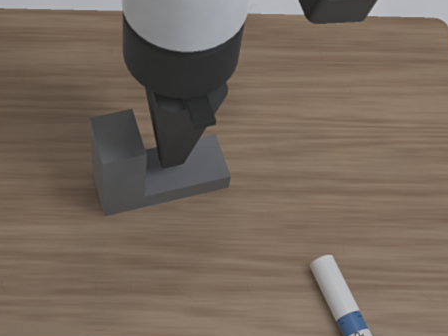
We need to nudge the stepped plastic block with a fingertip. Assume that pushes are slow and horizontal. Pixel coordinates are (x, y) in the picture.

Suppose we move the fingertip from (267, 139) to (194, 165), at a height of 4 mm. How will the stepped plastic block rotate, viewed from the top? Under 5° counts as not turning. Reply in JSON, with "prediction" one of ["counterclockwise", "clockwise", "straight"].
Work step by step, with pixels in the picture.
In the picture, it goes mostly left.
The center of mass is at (139, 166). Projected to the push's height, it's at (138, 182).
The push's line passes through the center of mass.
Pushing left, through the center of mass, slides it with almost no turn.
Answer: {"prediction": "straight"}
